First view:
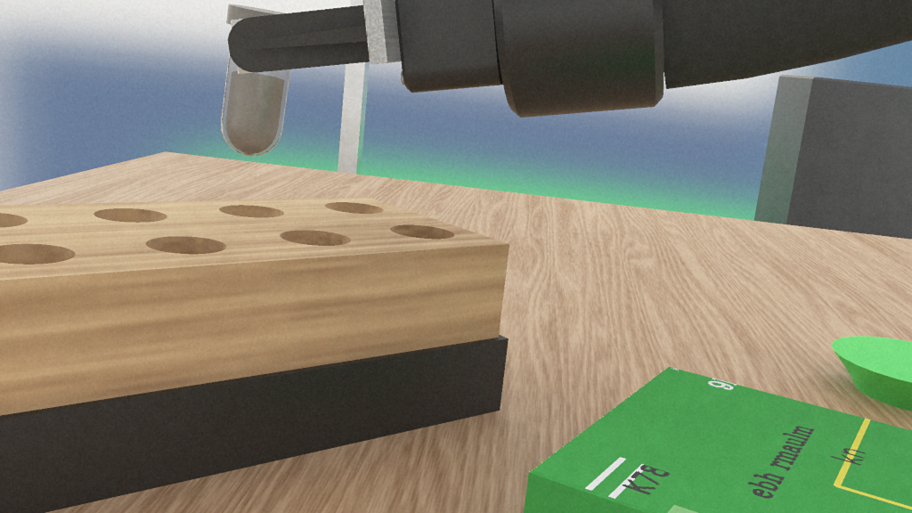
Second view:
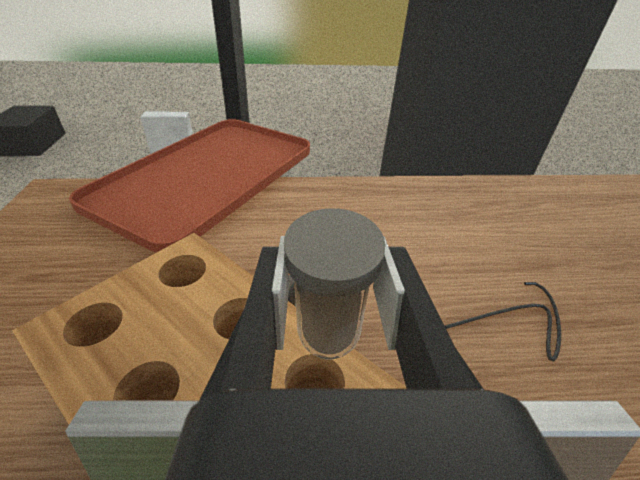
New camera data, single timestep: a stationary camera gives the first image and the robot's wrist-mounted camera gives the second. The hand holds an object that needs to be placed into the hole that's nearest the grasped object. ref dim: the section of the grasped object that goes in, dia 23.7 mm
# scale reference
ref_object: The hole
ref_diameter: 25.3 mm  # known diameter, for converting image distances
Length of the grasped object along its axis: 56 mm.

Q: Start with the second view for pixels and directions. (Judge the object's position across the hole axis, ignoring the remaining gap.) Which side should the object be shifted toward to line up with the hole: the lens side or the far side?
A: the lens side
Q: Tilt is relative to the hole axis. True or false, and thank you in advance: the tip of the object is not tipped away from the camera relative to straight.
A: False
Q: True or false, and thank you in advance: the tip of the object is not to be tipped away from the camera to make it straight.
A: True
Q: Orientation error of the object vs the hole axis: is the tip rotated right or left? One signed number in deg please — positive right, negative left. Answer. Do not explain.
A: 1.2
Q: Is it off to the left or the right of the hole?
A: right
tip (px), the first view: [248, 154]
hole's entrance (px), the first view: [251, 211]
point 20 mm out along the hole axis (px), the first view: [254, 160]
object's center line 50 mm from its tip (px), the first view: [264, 26]
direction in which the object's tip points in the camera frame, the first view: [-0.18, 0.95, 0.26]
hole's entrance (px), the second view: [314, 380]
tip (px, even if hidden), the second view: [328, 341]
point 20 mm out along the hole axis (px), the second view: [316, 353]
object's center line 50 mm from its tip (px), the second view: [333, 254]
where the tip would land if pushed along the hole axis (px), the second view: [325, 370]
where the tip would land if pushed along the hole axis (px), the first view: [245, 208]
